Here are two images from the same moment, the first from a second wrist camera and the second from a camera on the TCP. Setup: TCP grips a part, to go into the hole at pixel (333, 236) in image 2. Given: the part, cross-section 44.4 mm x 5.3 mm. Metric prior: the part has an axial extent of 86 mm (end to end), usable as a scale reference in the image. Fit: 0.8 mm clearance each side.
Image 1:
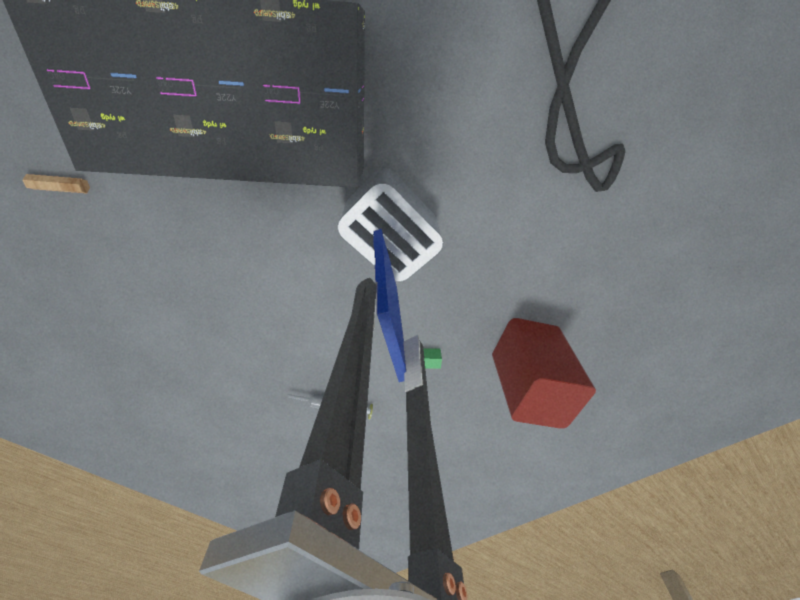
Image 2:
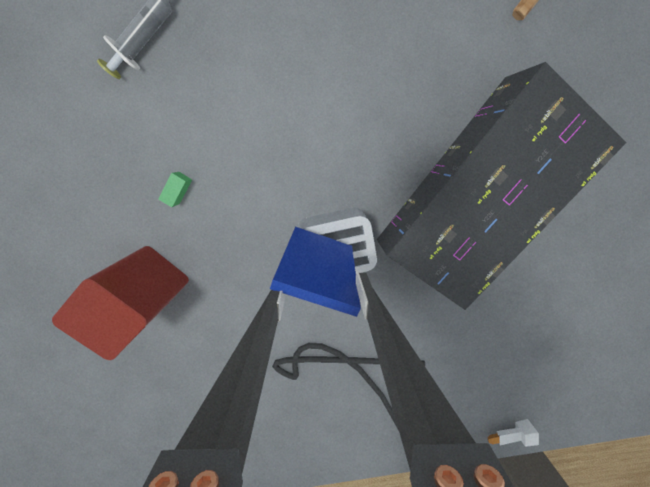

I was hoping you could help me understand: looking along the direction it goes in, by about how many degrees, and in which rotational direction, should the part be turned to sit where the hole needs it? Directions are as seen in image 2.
32° counterclockwise
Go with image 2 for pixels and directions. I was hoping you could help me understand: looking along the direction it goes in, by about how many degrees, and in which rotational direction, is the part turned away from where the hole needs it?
32° clockwise
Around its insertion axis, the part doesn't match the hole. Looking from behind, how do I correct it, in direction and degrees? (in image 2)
Counter-clockwise by 32°
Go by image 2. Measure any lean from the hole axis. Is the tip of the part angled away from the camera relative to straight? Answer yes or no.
no
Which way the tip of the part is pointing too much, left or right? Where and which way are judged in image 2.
It points too much to the right.
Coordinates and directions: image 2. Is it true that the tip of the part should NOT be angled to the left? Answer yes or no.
no
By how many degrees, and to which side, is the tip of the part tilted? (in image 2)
3° to the right
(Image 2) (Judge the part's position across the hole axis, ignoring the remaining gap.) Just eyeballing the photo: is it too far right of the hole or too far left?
It's too far left.
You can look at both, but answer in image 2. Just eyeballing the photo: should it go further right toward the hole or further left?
It should go further right.
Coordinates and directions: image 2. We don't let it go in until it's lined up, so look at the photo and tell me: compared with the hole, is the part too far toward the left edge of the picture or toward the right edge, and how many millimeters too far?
Toward the left edge, 8 mm
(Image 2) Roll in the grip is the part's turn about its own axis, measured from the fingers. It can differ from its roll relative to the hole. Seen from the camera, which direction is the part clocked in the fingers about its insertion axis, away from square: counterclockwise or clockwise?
clockwise
